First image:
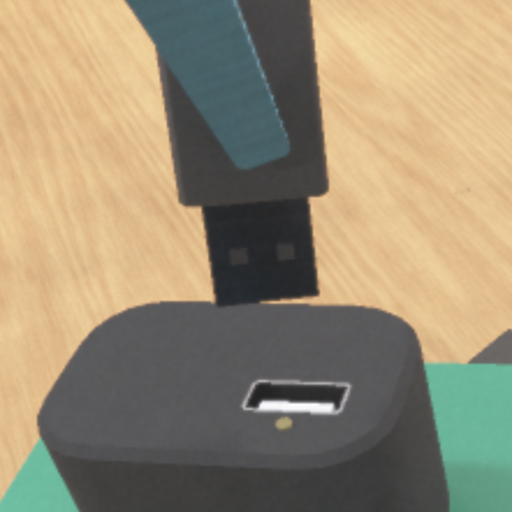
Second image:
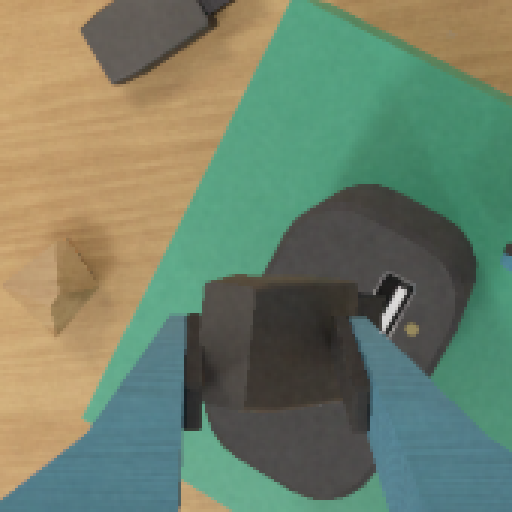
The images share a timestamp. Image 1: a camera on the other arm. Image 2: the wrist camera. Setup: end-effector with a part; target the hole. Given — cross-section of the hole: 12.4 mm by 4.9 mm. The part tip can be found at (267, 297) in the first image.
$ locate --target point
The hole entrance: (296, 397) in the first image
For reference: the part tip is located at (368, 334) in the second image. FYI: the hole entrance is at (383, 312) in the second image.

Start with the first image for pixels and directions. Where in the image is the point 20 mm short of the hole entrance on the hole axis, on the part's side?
(258, 267)

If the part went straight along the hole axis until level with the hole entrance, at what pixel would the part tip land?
(296, 397)

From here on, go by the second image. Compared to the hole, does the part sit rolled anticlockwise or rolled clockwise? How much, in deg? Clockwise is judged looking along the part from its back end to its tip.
25.0° anticlockwise

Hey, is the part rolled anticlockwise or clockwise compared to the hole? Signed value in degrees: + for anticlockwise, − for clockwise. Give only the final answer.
25.0

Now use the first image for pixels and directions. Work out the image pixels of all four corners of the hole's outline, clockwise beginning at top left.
(256, 382), (348, 385), (338, 412), (244, 408)

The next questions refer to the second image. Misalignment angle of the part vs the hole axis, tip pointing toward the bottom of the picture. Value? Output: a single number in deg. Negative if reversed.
9.0

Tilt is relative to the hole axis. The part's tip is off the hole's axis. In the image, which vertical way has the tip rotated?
Down

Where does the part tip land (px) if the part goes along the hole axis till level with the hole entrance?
(383, 312)

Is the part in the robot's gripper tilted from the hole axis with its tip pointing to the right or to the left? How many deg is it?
18.3° right

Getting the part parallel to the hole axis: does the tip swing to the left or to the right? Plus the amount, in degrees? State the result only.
18.3° left

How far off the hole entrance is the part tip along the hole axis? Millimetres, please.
15.8 mm

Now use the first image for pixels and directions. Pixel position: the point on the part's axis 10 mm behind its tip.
(256, 212)

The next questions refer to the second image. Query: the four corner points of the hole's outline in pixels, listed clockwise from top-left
(387, 272), (414, 287), (378, 352), (351, 337)

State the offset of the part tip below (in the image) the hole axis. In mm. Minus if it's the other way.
0.0

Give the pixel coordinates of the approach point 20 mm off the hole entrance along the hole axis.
(363, 340)
